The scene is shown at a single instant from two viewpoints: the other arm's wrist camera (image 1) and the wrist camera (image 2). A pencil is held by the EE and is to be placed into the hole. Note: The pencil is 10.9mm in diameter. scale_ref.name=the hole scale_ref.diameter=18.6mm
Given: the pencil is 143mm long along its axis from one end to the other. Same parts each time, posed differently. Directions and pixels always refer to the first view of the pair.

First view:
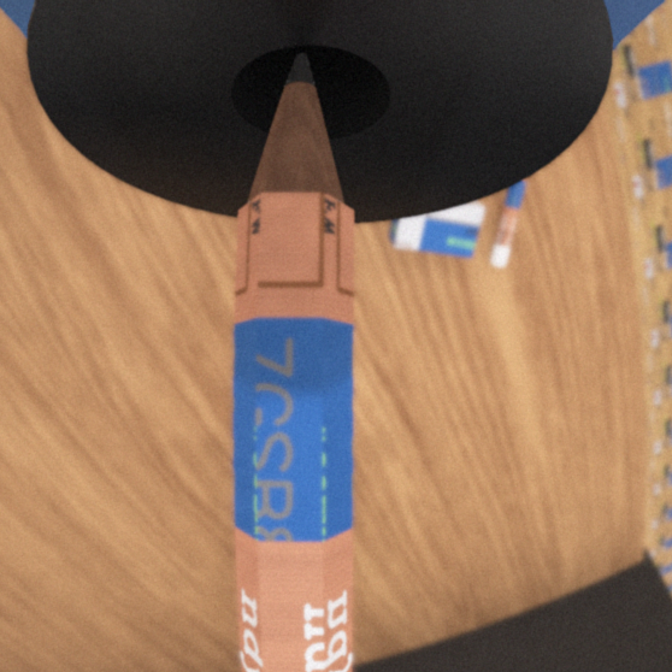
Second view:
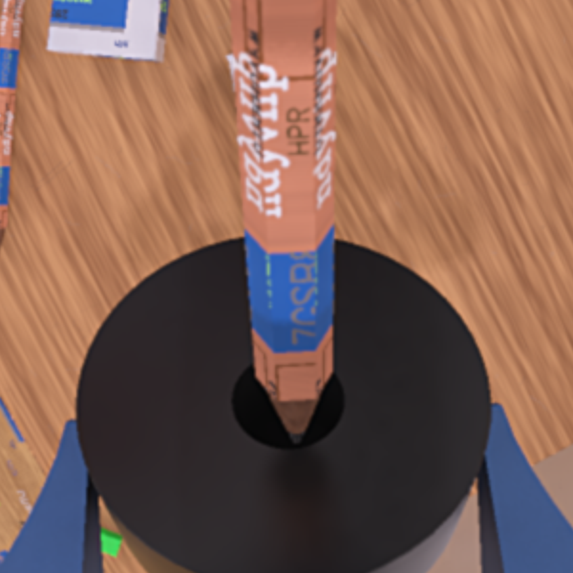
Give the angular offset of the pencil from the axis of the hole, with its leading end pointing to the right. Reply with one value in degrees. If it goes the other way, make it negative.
0
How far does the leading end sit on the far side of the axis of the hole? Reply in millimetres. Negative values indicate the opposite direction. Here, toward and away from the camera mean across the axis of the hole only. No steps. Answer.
-7.7
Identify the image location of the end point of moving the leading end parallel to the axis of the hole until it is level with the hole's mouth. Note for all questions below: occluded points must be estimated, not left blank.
(301, 54)
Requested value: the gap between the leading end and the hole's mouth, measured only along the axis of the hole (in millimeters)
0.2

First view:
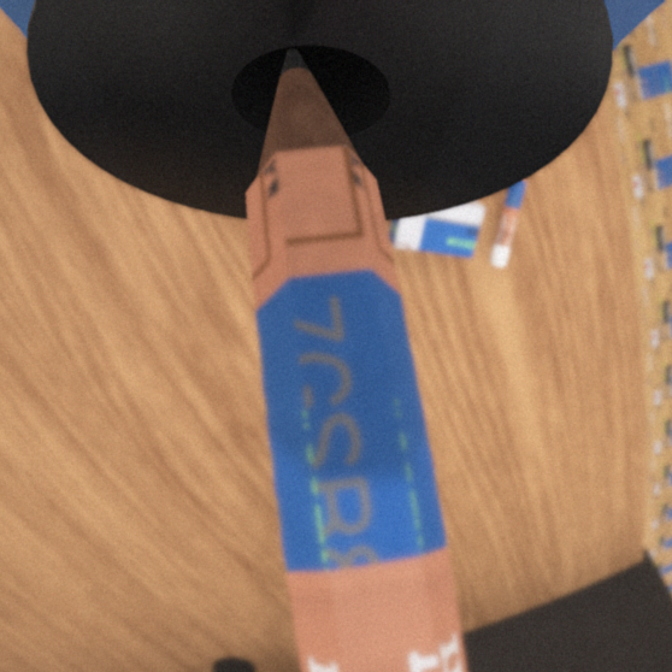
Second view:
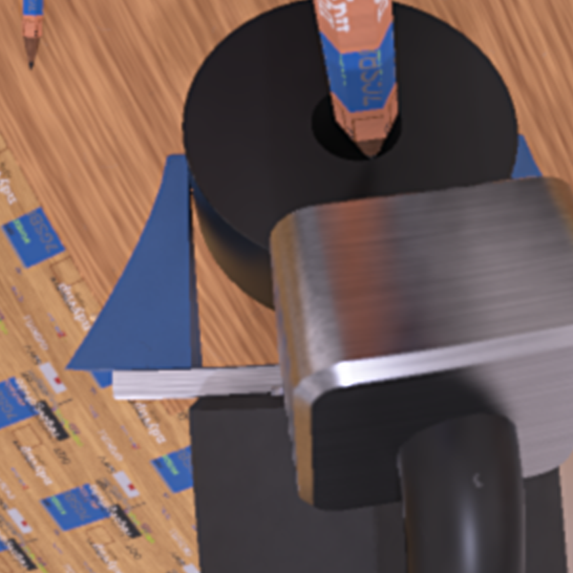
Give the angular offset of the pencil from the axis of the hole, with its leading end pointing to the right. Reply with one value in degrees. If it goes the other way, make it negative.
-7
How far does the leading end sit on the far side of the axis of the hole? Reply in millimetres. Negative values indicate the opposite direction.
-9.2
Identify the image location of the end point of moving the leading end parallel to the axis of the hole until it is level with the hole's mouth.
(292, 44)
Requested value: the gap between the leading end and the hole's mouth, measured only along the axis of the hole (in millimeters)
1.2
